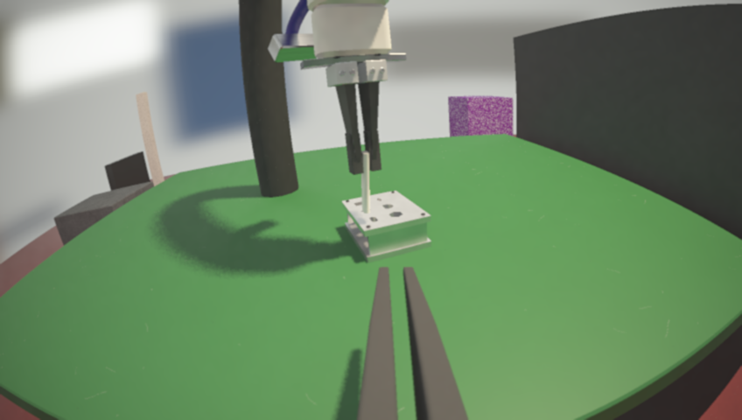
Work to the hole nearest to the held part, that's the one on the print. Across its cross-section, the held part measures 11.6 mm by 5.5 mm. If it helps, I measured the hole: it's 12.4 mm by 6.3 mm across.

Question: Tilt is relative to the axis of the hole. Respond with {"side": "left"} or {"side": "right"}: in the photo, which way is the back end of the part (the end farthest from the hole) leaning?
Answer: {"side": "right"}
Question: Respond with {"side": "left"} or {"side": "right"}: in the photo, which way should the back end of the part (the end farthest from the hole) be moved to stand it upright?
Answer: {"side": "left"}
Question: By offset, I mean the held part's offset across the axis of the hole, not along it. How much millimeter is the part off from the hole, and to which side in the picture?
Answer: 6 mm to the left
